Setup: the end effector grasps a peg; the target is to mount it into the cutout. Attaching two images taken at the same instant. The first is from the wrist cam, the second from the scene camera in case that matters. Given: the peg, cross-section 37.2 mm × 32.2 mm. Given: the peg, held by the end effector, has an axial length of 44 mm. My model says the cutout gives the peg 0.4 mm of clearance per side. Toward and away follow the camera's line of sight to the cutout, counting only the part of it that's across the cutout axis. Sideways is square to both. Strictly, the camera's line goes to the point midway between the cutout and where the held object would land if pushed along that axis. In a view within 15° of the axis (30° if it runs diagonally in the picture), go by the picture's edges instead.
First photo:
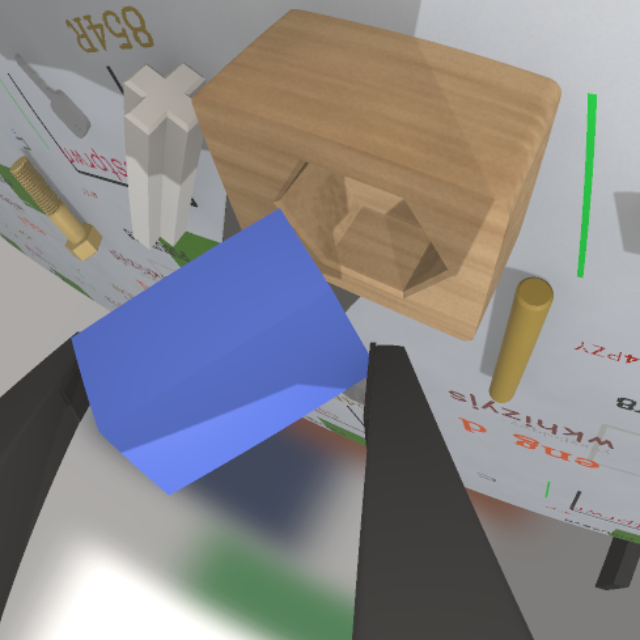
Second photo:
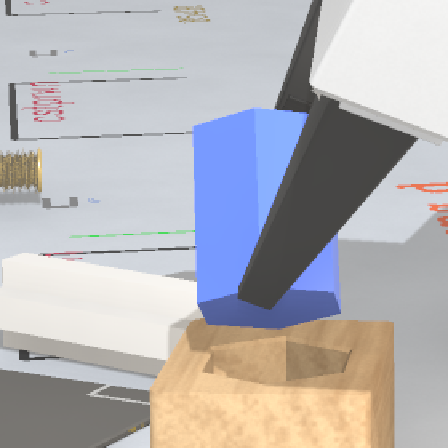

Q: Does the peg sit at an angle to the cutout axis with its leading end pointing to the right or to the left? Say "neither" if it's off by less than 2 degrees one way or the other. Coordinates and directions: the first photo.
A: Right
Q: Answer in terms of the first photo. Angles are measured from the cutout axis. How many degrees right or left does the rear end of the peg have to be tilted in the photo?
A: 26° right.
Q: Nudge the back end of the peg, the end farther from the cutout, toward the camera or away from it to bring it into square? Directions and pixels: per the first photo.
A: Toward the camera
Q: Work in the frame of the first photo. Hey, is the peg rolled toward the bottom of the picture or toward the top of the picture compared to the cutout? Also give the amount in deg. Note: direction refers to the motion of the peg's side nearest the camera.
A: Up, 2 degrees
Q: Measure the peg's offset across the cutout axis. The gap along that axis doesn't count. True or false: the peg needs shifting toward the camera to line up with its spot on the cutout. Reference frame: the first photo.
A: True
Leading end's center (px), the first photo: (325, 290)
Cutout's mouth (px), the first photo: (356, 236)
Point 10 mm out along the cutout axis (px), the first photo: (331, 276)
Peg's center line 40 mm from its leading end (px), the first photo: (149, 397)
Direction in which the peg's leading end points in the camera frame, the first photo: [0.83, -0.51, 0.23]
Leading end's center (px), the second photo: (270, 308)
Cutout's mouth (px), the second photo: (275, 359)
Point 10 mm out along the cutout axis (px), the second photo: (275, 318)
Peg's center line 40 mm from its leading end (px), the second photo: (264, 149)
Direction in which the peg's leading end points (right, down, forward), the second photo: [0.09, 0.90, -0.42]
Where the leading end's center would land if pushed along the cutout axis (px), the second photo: (270, 359)
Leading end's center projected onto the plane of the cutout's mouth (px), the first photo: (357, 240)
